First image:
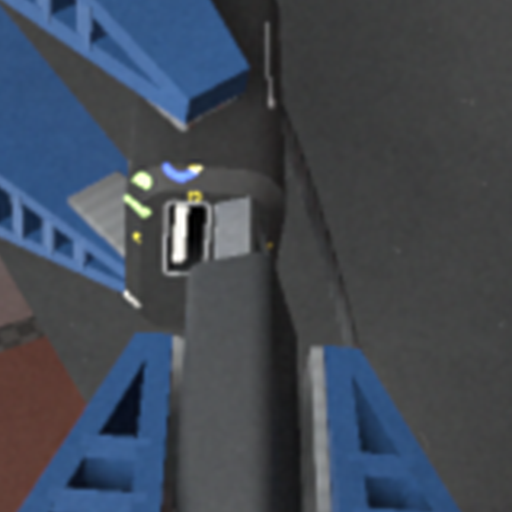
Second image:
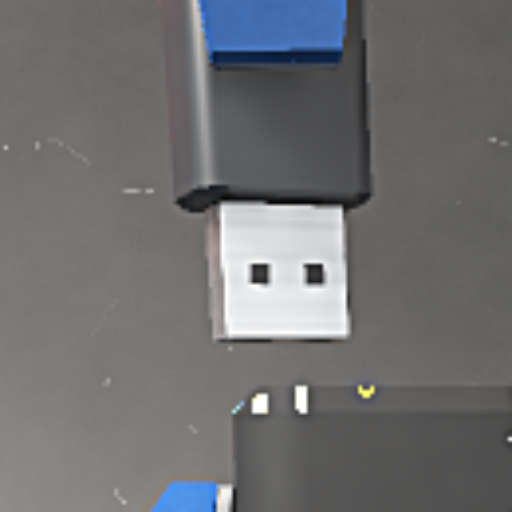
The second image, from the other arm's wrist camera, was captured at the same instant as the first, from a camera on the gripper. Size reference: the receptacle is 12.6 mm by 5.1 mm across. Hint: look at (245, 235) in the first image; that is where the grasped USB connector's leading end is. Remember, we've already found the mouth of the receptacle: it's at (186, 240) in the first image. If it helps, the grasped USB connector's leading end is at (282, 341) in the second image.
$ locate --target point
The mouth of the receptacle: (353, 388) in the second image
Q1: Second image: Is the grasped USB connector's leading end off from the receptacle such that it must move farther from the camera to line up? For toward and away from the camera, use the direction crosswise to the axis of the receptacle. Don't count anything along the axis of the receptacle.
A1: No
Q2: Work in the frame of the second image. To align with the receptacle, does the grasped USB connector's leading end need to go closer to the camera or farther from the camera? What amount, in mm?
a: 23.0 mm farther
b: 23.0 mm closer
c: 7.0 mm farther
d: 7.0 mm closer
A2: d
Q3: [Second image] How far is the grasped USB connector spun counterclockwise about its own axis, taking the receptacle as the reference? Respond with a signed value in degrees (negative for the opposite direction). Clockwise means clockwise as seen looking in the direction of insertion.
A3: 20.1
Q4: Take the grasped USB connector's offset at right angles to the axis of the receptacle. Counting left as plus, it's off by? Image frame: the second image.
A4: 6.4 mm
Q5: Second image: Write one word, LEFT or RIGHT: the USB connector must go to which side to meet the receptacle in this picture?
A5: RIGHT
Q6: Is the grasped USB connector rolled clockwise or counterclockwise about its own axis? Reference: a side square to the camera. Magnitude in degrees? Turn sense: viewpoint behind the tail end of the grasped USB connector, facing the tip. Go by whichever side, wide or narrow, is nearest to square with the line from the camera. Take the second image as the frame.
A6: Counterclockwise, 21.6°
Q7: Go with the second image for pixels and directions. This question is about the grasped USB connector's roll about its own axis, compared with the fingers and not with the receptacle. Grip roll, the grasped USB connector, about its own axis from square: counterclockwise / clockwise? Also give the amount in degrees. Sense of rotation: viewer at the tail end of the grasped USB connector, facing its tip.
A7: Counterclockwise, 20.1°
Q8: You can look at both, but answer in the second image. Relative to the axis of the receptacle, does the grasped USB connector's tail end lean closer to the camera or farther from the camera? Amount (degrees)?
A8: Closer, 0.9°
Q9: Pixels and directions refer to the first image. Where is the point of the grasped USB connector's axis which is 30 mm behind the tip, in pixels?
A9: (243, 426)
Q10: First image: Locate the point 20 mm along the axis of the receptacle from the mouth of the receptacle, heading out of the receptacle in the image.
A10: (181, 358)
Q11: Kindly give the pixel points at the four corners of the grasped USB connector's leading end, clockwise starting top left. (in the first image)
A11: (215, 202), (251, 195), (273, 266), (240, 272)
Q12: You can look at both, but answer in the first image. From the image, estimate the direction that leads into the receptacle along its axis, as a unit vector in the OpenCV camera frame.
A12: [0.01, -0.84, 0.55]
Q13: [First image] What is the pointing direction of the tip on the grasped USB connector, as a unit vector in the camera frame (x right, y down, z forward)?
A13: [0.02, -0.81, 0.58]
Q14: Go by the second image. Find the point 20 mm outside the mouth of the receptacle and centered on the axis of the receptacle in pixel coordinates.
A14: (351, 149)
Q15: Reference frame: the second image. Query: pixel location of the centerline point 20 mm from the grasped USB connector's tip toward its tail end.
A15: (269, 113)
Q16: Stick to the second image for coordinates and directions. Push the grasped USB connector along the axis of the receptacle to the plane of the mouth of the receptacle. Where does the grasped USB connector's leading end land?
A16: (282, 391)
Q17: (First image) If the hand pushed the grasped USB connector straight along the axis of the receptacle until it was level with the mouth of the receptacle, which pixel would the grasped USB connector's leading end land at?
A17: (245, 209)
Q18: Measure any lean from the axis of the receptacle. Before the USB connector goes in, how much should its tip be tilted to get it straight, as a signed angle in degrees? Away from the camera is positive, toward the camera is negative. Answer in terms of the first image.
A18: -2.5°
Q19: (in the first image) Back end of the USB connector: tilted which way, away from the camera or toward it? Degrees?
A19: Toward the camera, 2.5°
